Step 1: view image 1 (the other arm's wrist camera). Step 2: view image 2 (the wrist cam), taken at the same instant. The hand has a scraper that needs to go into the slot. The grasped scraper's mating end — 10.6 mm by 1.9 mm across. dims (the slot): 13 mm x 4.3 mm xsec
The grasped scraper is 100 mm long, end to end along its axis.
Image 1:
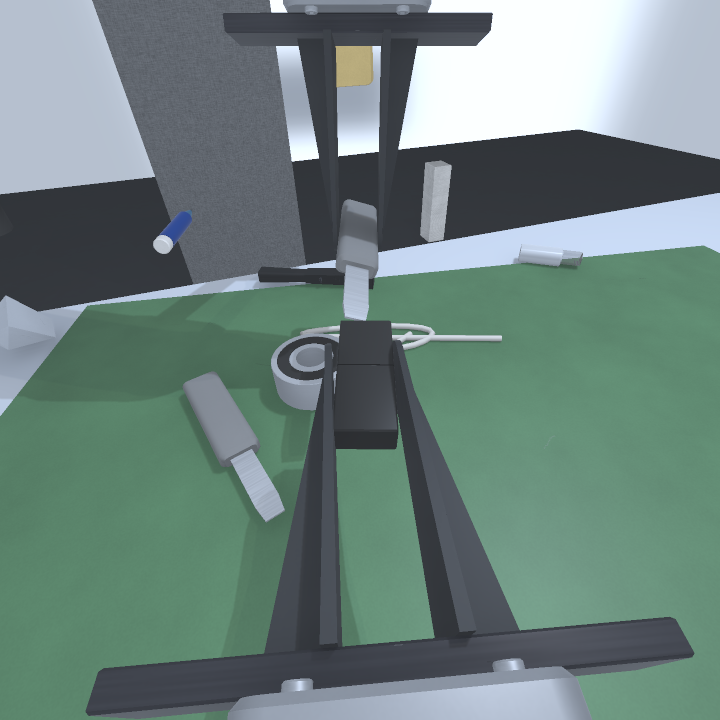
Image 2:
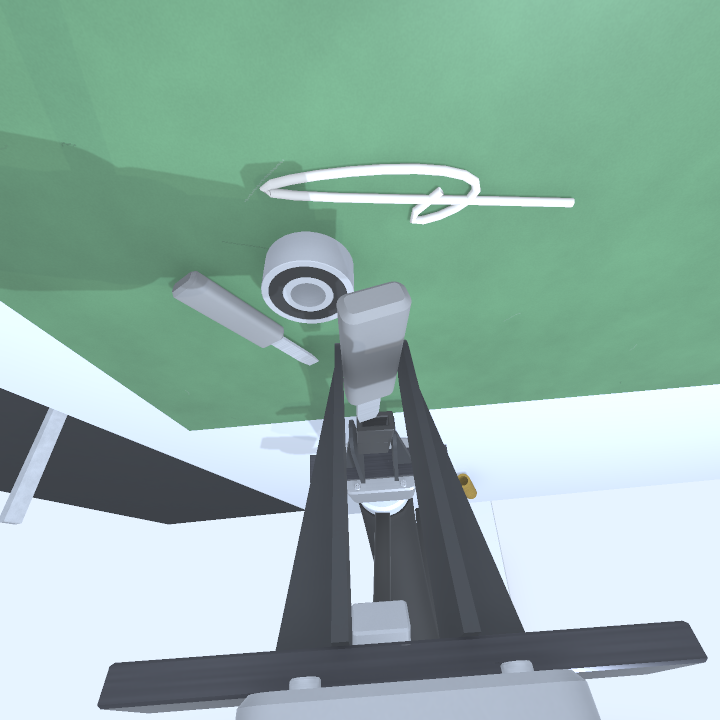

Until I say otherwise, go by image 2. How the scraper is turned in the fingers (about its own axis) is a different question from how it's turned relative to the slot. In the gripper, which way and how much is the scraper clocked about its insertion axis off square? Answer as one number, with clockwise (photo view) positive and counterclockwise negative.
-16°
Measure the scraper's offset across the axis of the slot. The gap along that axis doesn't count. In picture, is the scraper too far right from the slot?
No
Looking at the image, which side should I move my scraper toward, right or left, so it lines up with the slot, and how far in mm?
Right, 4 mm
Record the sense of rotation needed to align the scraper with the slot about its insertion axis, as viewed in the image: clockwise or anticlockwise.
clockwise
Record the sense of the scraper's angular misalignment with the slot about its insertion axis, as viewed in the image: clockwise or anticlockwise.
anticlockwise
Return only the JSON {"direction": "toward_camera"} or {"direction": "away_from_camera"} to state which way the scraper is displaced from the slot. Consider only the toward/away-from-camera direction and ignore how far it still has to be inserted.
{"direction": "toward_camera"}
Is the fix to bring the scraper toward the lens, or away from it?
Away from the lens, 1 mm.
